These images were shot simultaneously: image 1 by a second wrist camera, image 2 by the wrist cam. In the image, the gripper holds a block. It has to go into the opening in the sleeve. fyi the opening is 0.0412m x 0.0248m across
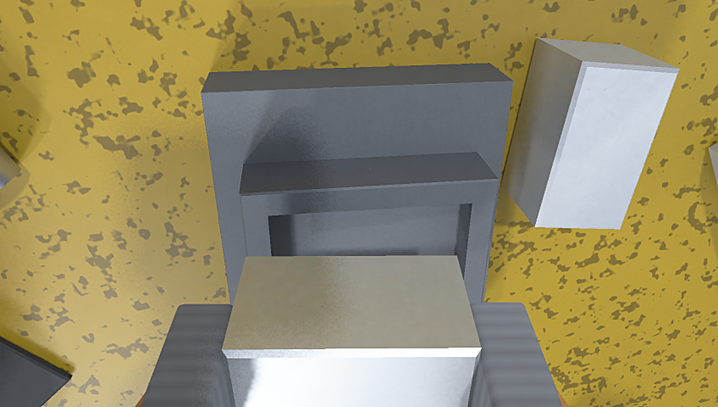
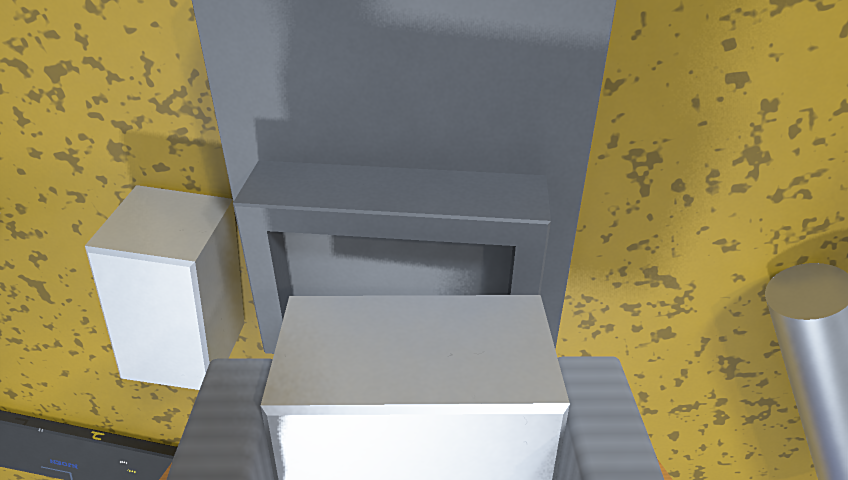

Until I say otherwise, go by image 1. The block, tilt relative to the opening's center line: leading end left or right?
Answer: Right

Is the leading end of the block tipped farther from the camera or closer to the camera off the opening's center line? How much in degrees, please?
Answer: 3 deg closer

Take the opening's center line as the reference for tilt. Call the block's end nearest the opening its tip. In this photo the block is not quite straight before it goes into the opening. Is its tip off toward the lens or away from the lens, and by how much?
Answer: Toward the lens, 3°

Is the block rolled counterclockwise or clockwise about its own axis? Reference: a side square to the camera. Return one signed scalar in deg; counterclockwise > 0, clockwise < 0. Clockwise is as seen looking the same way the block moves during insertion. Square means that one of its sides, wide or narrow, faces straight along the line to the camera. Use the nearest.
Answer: 0
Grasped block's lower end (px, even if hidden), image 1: (351, 297)
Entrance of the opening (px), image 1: (371, 260)
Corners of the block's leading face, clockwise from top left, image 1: (251, 257), (451, 256), (441, 333), (261, 335)
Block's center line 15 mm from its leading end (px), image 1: (351, 358)
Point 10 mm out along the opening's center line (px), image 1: (378, 290)
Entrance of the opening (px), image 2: (391, 295)
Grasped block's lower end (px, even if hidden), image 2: (415, 345)
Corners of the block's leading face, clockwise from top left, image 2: (296, 297), (533, 296), (522, 388), (308, 390)
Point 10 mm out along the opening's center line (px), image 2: (383, 335)
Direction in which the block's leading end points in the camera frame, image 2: [-0.01, -0.54, 0.84]
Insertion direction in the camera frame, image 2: [0.10, -0.60, 0.80]
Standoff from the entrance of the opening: 12 mm
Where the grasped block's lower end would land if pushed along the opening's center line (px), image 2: (422, 297)
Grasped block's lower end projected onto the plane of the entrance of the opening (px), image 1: (345, 262)
